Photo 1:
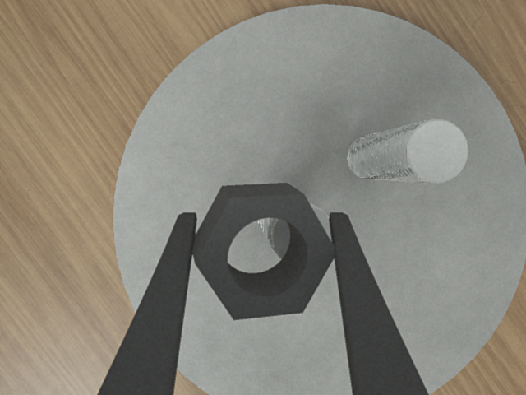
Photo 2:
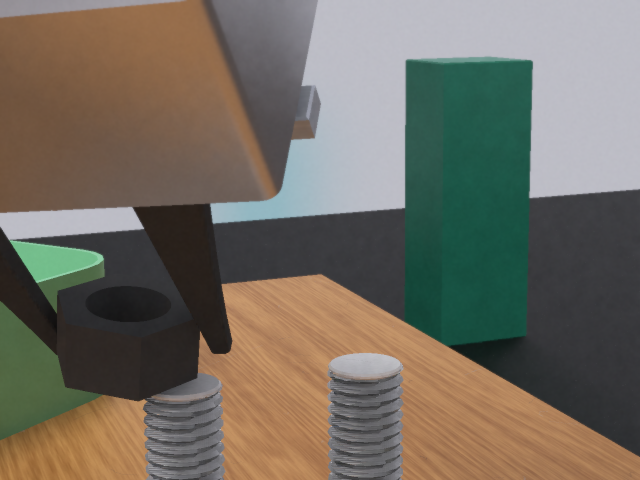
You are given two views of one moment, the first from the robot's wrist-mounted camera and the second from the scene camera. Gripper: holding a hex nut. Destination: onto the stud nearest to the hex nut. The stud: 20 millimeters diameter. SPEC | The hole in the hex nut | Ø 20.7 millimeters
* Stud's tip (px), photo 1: (303, 236)
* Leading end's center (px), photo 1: (255, 238)
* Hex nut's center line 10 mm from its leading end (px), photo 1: (262, 249)
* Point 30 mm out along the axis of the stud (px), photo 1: (324, 254)
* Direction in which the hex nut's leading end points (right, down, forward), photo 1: [-0.21, -0.20, 0.96]
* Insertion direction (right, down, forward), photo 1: [-0.07, -0.06, 1.00]
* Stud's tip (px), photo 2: (182, 383)
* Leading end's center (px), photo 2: (126, 365)
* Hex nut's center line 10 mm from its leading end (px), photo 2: (127, 329)
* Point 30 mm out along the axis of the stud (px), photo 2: (178, 264)
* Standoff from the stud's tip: 3.7 mm
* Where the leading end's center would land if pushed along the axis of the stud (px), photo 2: (126, 379)
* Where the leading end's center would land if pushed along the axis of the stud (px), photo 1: (254, 236)
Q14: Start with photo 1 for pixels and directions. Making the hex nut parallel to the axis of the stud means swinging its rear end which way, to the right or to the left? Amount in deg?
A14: 8.0° left
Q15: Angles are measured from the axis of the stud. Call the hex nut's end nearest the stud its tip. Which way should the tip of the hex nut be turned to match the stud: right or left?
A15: Right
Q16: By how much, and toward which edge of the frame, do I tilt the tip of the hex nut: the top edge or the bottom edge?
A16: 8.3° toward the bottom edge
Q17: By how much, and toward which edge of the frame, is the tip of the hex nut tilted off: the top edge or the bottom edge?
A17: 8.3° toward the top edge
